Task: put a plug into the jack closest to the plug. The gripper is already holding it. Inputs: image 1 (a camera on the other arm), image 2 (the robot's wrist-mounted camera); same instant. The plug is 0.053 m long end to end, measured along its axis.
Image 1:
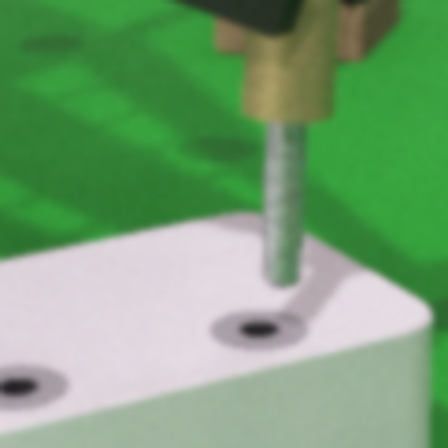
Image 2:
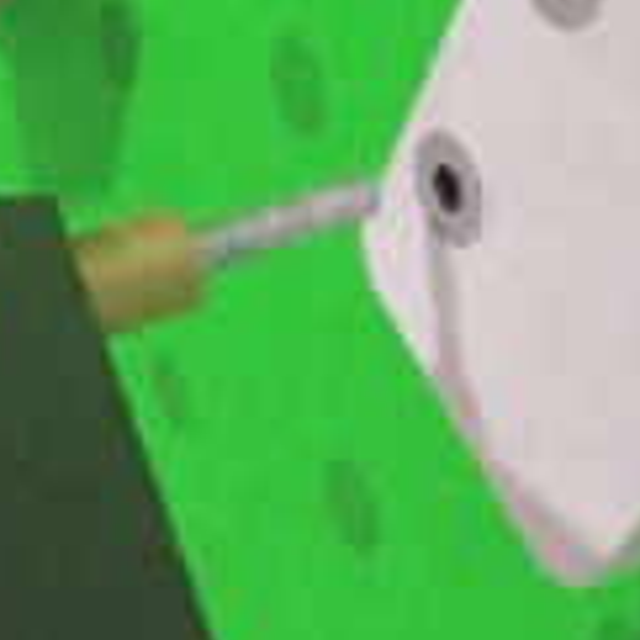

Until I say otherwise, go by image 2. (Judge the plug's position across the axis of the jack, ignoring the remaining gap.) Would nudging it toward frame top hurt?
Yes
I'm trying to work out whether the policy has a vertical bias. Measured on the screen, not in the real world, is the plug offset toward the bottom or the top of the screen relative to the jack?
Top
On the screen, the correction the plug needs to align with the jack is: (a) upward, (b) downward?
(b) downward
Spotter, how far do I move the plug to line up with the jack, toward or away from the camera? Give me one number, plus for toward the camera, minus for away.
+2 mm
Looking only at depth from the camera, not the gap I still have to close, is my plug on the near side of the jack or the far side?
It's on the far side.
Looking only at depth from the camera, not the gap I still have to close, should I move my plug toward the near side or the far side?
Toward the near side.
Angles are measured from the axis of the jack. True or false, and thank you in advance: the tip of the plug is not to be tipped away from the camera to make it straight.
False
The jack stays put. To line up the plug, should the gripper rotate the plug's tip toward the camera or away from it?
Rotate the tip 3° away from the camera.
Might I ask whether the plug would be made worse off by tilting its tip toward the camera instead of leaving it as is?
Yes
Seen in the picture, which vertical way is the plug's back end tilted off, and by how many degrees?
Down, 3°
